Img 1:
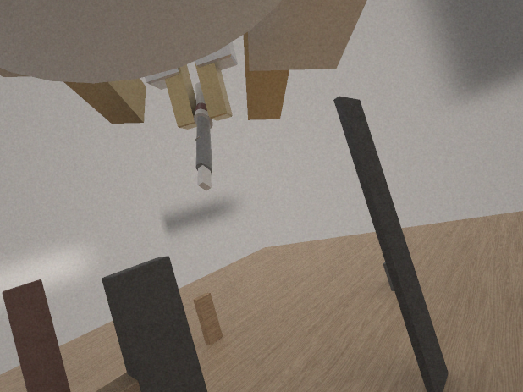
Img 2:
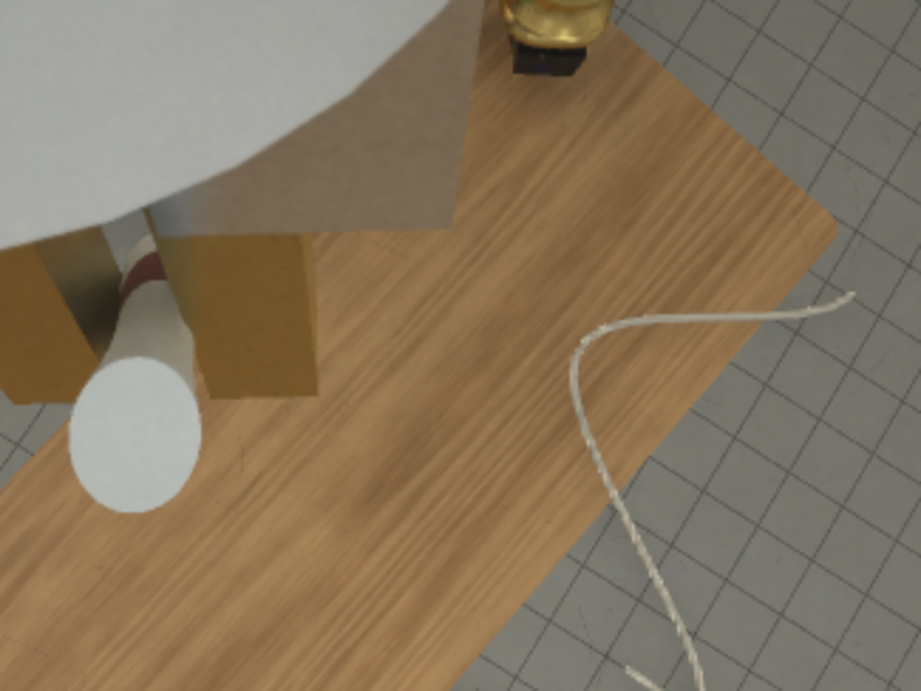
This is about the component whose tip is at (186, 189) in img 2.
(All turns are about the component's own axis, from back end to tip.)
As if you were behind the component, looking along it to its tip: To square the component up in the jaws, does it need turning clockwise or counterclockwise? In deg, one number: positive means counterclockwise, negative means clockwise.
20
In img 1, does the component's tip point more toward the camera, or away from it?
toward
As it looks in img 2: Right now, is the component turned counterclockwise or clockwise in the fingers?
clockwise
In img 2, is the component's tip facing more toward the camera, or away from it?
away
